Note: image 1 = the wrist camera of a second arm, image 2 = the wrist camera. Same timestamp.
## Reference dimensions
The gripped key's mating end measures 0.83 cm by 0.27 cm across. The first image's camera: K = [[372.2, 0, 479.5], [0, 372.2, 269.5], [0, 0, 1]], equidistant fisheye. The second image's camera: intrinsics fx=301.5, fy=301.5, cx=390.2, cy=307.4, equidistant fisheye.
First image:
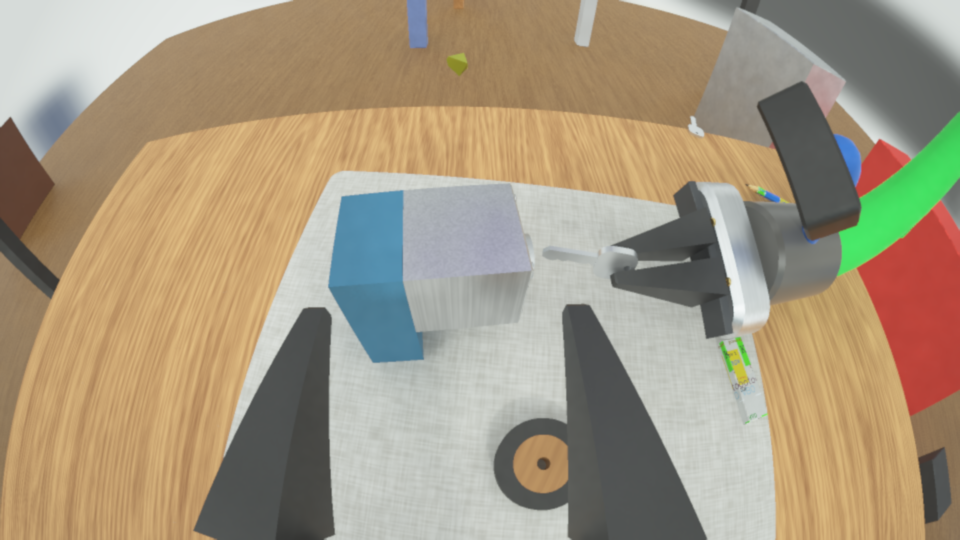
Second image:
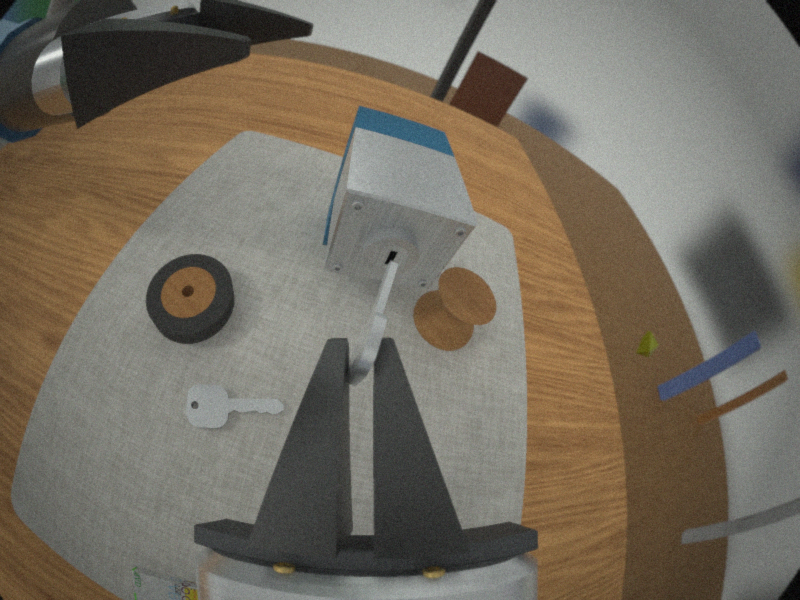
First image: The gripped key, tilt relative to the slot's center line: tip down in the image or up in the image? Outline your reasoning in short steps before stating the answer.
Tip at [542, 252]
30 mm back along its center line: [600, 261]
If it were straight, that would be at [598, 248]
The difference has a component of 13.3 px down in the image
At about 1.98 px/mm, that's 13.3 / 1.98 = 6.7 mm
Its rear end leans asin(6.7 / 30) = 13° that way, so its tip points up in the image
So: Up
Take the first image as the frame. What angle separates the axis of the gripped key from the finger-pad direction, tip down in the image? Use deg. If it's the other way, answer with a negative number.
-15
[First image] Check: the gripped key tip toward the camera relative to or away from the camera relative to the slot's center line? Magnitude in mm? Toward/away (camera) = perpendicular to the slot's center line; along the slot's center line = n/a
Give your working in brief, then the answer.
The first image: tip at [542, 252], slot at [528, 256]
The second image: tip at [392, 263], slot at [391, 257]
Let g be the gap along the axis, d the offset away from the first image's camera, and s the offset downward in the first image
s ≈ -1.5 mm
In the first image it looks 6.8 mm out along the axis: 0.97 g - 0.23 d = 6.8
In the second image it looks 2.3 mm out along the axis: 0.76 g + 0.63 d + 0.17 s = 2.3
Solving: g = 6.2 mm, d = -3.4 mm
So: Toward, 3.4 mm
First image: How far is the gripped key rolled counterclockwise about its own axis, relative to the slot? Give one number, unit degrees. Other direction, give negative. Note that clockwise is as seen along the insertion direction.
-3
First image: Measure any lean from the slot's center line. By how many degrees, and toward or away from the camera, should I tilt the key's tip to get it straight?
10 degrees, toward the camera.
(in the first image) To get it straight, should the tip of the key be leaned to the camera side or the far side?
Lean it 10° to the camera side.
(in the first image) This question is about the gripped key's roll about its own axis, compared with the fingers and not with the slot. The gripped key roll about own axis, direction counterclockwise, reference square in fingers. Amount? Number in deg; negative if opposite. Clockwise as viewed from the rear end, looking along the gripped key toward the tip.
-22
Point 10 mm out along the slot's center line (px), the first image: [548, 254]
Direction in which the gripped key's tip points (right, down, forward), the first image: [-0.99, -0.15, 0.07]
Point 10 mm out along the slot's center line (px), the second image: [391, 277]
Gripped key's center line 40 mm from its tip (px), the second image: [362, 356]
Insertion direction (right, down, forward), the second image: [-0.03, -0.85, 0.52]
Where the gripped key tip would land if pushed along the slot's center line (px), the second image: [392, 251]
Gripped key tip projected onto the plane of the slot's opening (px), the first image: [530, 253]
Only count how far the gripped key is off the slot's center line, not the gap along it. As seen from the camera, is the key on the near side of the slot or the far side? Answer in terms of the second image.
near
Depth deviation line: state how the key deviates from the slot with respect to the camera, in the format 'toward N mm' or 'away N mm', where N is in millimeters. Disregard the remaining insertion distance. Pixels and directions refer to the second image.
toward 3.7 mm
